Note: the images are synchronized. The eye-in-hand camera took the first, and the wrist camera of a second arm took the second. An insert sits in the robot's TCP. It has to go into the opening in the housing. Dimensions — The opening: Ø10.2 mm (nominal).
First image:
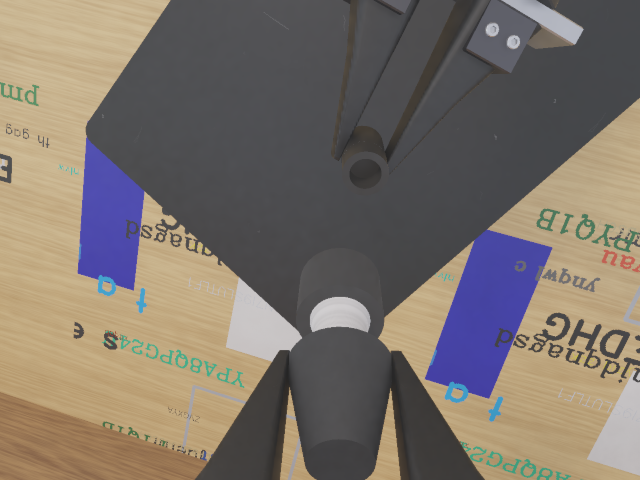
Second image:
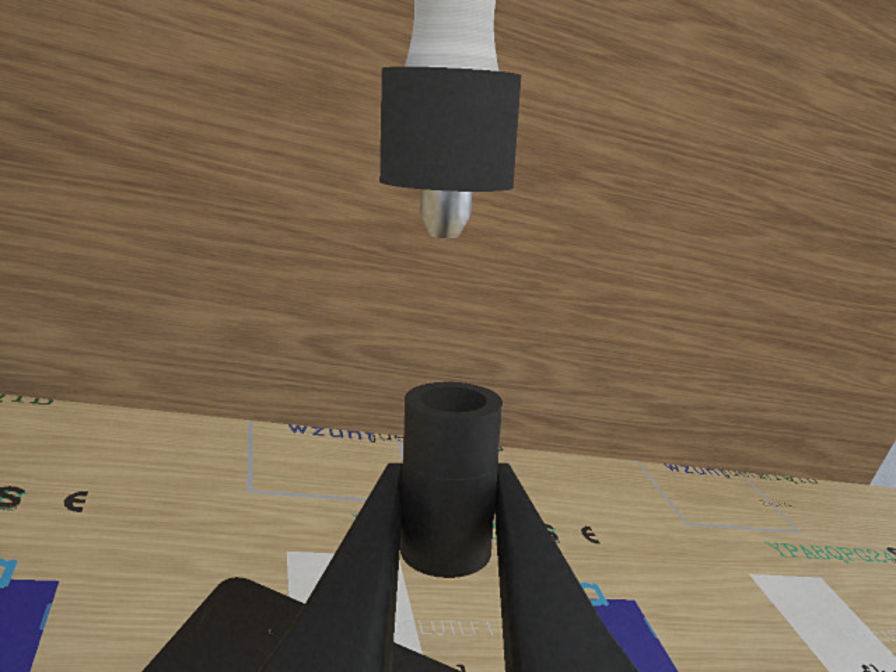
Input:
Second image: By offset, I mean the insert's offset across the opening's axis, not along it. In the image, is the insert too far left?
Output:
Yes
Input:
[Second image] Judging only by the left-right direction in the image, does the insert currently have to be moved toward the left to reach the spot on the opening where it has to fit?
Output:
No
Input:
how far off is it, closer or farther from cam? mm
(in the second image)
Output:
farther, 22.1 mm
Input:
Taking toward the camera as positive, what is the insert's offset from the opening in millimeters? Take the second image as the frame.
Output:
-22.1 mm
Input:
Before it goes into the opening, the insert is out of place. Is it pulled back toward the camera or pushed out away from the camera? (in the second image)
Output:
Pushed out
